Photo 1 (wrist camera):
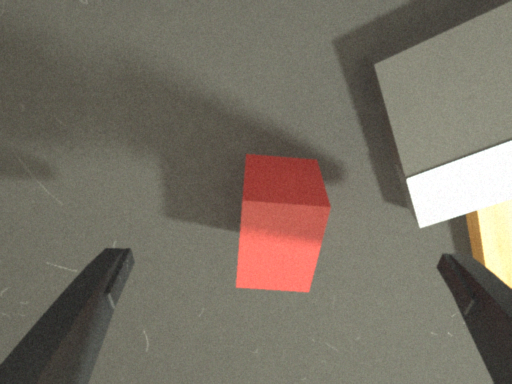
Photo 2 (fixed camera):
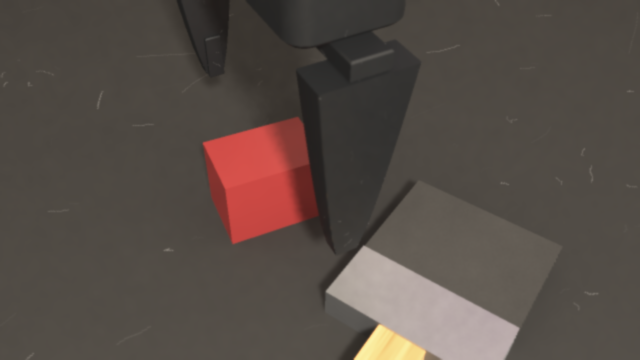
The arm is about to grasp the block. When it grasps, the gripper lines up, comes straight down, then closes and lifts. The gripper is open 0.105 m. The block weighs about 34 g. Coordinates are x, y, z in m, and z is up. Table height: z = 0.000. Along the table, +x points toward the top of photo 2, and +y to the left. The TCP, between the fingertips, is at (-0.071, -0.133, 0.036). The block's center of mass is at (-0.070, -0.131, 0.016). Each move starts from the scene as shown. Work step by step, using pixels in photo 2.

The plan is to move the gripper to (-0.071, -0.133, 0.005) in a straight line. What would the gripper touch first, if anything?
Path of the gripper's tip: (268, 145) to (271, 200)
Height above the table: 0.036 m to 0.005 m
After 0.024 m, a finger hits the paintbrush at (341, 278).
Answer: The paintbrush

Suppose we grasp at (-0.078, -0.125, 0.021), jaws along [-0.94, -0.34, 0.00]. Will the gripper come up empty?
Open fingertips: (218, 108) and (287, 286)
Their height above the table: 0.021 m
Way in: clear.
The fingers overlap it by 0.012 m from their tips.
Width at the pads: 0.028 m
Once gripped, the pads press on it about 5° from head-on.
Weight: about 34 g
Center of mass: (265, 179), 0.009 m horizontally from the middle of where it's gripped
The pads can hold that.
Answer: No.

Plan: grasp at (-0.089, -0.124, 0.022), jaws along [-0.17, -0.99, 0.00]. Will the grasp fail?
Open fingertips: (115, 184) and (378, 220)
Their height above the table: 0.022 m
Way in: clear.
The fingers overlap it by 0.010 m from their tips.
They meet a corner or a slope.
That's too steep for friction to hold.
Answer: Yes
